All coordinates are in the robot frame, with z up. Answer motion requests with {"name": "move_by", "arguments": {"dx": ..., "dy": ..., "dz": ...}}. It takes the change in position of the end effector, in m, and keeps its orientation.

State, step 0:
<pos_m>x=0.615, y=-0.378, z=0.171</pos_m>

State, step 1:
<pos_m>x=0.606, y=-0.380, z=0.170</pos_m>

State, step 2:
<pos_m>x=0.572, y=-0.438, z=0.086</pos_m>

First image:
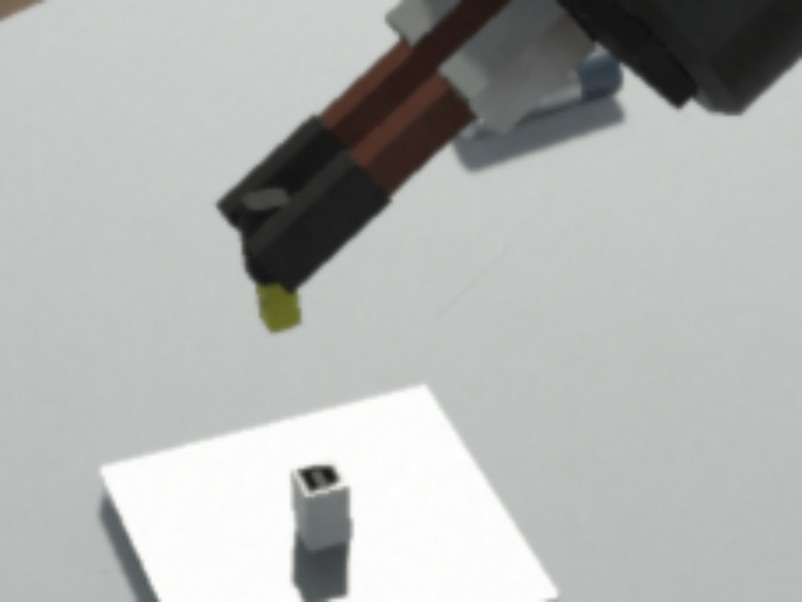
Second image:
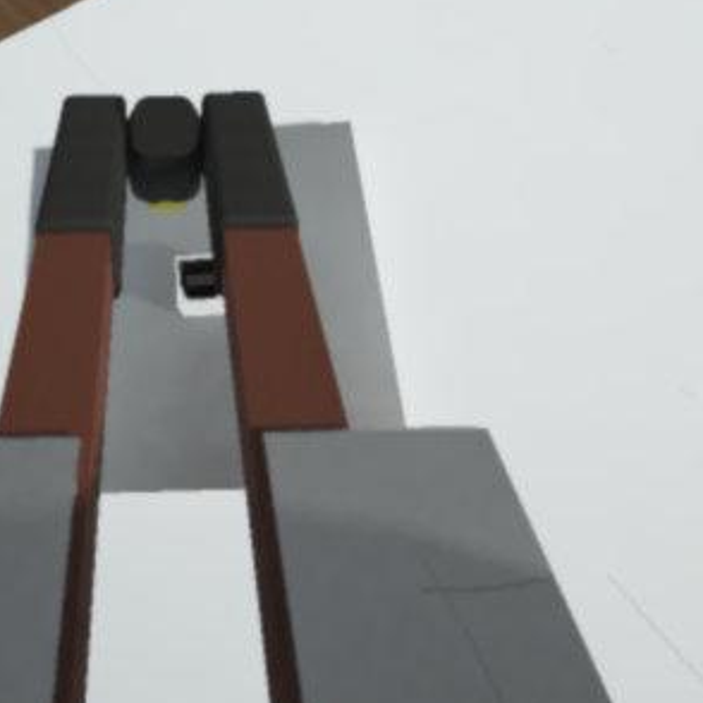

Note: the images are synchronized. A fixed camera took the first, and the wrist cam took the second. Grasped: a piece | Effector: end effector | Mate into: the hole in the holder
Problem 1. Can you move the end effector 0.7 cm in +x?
{"name": "move_by", "arguments": {"dx": 0.007, "dy": 0.000, "dz": 0.000}}

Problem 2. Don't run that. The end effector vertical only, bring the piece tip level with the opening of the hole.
{"name": "move_by", "arguments": {"dx": 0.000, "dy": 0.000, "dz": -0.045}}

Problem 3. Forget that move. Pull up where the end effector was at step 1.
x=0.606, y=-0.380, z=0.170
